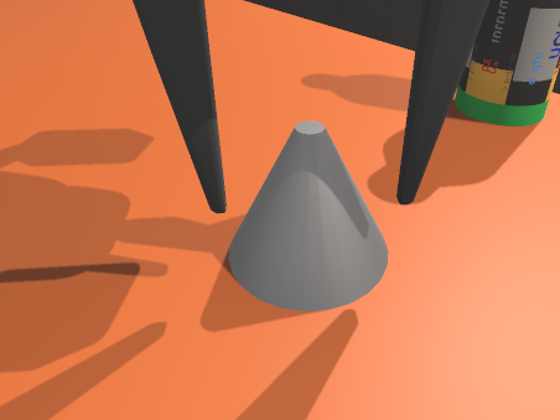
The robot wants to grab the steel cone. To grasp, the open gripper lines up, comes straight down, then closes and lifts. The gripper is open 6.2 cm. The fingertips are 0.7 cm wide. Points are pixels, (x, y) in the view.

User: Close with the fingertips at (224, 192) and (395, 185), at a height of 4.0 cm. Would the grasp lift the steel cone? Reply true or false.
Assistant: false
